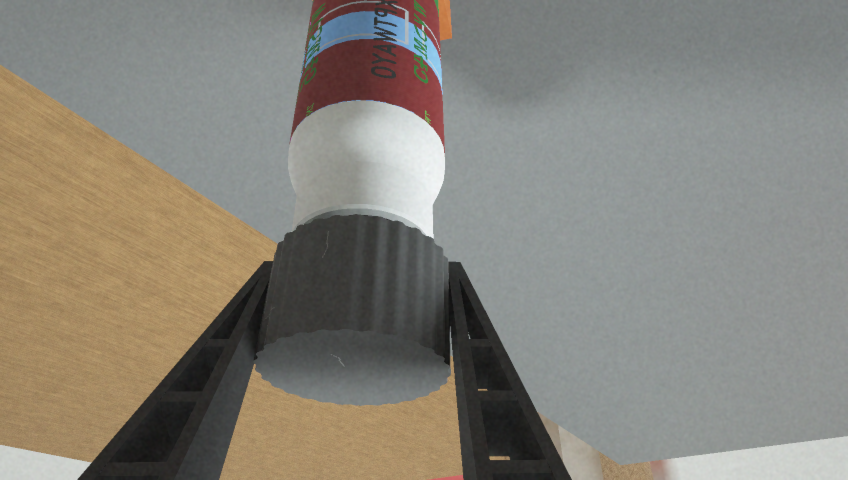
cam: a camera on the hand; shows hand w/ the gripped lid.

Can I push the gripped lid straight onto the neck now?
Yes. It's lined up and straight, so push it straight on.
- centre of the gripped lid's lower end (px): (362, 267)
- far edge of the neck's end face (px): (360, 282)
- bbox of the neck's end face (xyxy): [293, 208, 430, 282]
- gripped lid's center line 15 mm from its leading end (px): (356, 333)
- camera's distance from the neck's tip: 12.0 cm
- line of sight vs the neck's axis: 57.4°
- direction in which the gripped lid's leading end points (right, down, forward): [0.01, -0.82, 0.58]
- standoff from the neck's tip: 4 mm
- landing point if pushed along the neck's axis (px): (363, 249)
